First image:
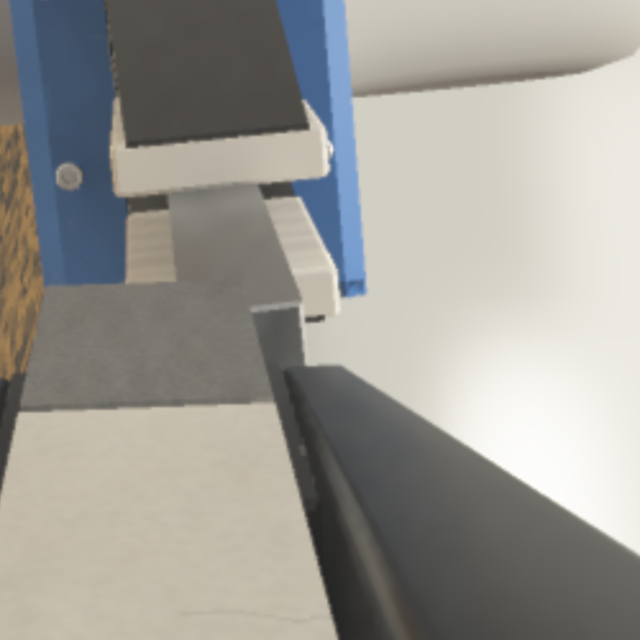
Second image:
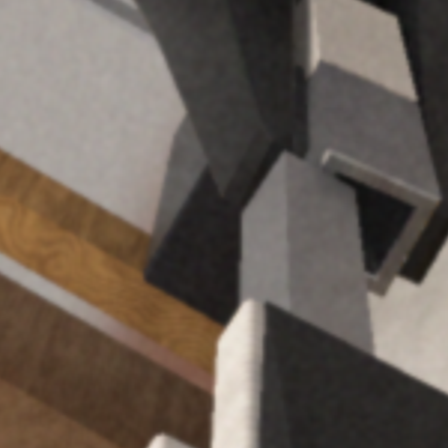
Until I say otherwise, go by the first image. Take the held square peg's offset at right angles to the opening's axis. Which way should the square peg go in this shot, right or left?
It should go left.
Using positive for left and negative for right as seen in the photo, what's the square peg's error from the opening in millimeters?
-7.1 mm
